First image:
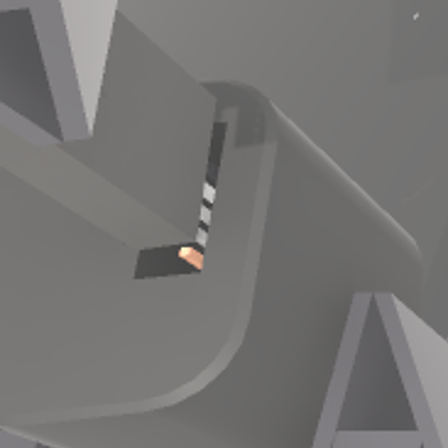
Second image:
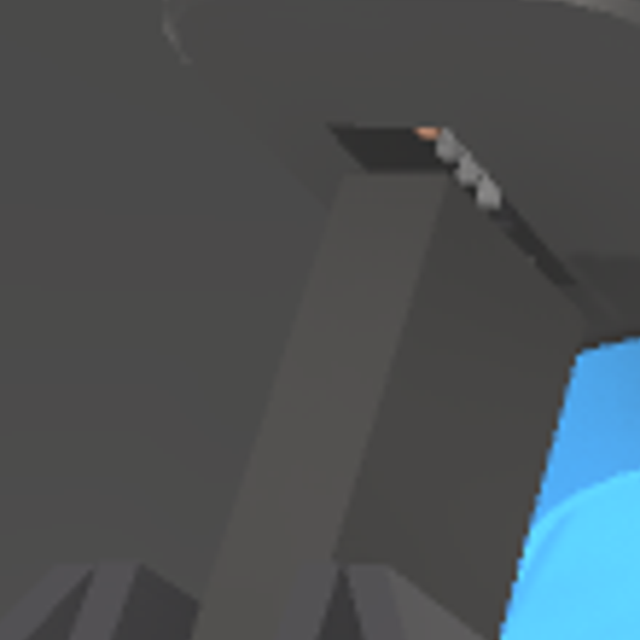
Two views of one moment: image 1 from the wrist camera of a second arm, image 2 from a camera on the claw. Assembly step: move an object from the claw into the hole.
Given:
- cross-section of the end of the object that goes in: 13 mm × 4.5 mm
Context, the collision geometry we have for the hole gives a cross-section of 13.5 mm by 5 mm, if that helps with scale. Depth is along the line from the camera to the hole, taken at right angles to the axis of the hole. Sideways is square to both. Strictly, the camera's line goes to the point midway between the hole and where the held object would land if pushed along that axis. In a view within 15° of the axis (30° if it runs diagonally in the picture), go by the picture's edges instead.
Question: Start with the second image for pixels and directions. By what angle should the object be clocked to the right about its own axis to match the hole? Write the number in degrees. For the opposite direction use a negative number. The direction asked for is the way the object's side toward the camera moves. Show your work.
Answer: Across its tip, its midline runs from (422, 244) to (523, 244)
Matched to the hole, that would run from (421, 243) to (524, 245)
So it's rolled about 2° to the left
Answer: 2
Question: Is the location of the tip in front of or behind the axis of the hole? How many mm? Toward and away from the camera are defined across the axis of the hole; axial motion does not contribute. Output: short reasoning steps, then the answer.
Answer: The second image: tip at (472, 244), hole at (458, 209)
The first image: tip at (179, 173), hole at (182, 198)
Let g be the gap along the axis, d the offset away from the second image's camera, and s the offset to the right in the second image
s ≈ 0.9 mm
In the second image it looks 1.4 mm out along the axis: 0.9 g + 0.44 d = 1.4
In the first image it looks -1.4 mm across the axis (down is positive): -0.99 d + 0.17 s = -1.4
Solving: g = 0.8 mm, d = 1.6 mm
Answer: 1.6 mm behind
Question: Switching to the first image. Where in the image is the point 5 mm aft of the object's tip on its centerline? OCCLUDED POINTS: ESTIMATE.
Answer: (139, 143)
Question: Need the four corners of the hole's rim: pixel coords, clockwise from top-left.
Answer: (164, 127), (227, 121), (200, 272), (133, 279)
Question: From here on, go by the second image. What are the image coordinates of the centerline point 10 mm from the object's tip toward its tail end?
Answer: (411, 450)
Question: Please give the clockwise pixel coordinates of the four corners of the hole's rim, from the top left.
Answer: (324, 125), (446, 128), (579, 285), (468, 283)
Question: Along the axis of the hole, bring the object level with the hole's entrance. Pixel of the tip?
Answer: (477, 230)
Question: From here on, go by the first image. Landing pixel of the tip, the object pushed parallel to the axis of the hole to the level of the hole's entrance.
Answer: (185, 178)
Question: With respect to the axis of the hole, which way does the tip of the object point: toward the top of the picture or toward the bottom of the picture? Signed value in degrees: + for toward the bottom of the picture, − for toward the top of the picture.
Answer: 0
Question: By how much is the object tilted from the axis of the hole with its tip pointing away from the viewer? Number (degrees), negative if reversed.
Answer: 0
